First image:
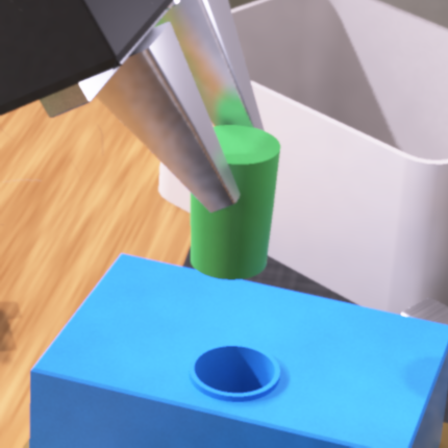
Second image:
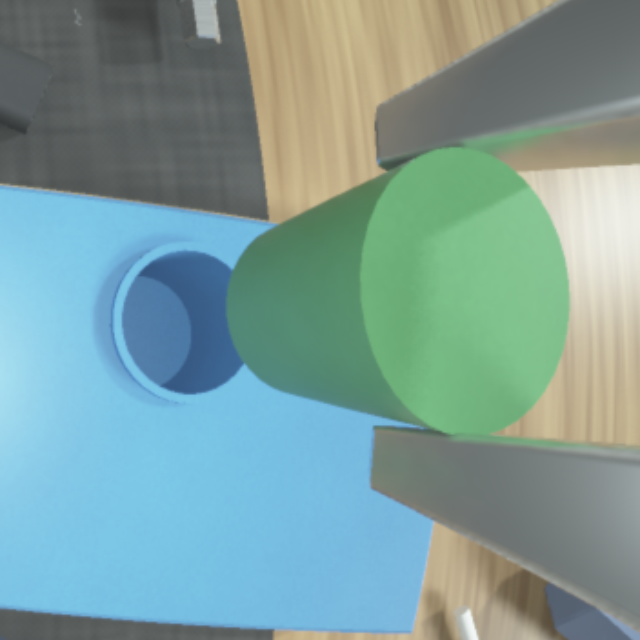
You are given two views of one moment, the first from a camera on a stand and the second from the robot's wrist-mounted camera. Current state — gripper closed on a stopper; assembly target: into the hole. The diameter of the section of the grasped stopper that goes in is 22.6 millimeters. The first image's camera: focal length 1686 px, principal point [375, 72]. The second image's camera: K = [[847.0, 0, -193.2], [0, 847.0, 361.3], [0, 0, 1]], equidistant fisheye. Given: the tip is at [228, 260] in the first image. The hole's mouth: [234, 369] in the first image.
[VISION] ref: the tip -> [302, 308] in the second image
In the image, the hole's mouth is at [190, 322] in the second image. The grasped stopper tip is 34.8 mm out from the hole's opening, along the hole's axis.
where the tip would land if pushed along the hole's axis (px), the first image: [221, 365]
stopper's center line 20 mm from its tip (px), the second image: [385, 300]
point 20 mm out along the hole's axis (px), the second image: [232, 312]
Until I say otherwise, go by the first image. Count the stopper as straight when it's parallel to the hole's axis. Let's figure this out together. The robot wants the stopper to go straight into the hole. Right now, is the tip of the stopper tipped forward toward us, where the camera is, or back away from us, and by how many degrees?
Forward toward us, 2.0 degrees.
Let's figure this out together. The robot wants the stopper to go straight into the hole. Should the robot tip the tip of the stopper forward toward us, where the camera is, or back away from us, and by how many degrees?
Back away from us, 2.0 degrees.
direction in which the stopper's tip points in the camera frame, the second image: [0.13, -0.02, 0.99]
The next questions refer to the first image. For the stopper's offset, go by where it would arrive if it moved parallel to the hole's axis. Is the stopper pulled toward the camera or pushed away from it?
pushed
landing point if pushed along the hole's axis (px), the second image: [213, 325]
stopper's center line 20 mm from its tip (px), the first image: [232, 196]
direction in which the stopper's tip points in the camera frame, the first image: [-0.09, 0.92, 0.39]
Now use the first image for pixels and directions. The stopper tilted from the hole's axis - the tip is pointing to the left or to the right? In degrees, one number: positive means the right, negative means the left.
0.5
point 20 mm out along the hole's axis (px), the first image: [239, 309]
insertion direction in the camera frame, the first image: [-0.10, 0.90, 0.42]
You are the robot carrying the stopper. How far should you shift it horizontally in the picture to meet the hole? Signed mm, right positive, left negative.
+3.9 mm
